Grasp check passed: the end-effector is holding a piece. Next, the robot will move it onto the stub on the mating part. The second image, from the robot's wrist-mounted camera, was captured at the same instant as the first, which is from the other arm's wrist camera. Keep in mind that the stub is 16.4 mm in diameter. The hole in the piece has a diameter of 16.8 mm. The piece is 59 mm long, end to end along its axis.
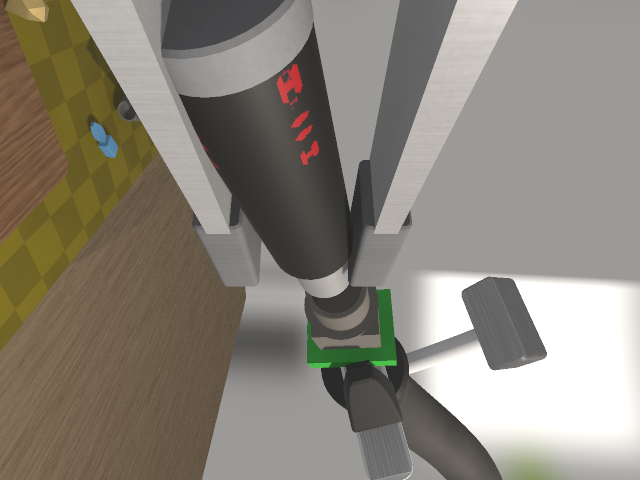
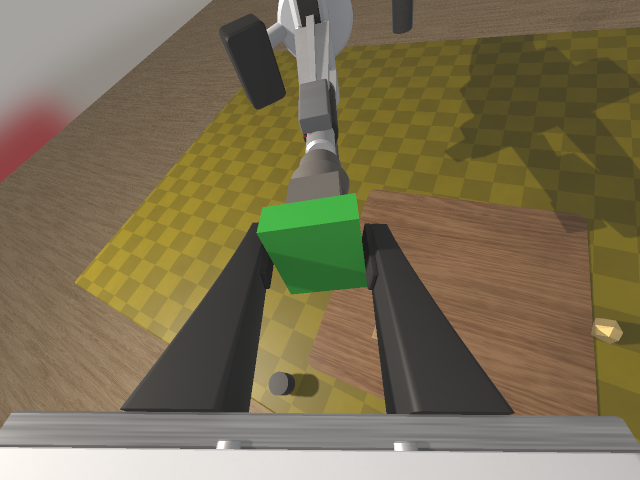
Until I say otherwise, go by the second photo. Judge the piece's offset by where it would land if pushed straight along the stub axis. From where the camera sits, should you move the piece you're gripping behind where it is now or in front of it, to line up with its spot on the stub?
Behind

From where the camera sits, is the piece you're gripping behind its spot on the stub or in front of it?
In front
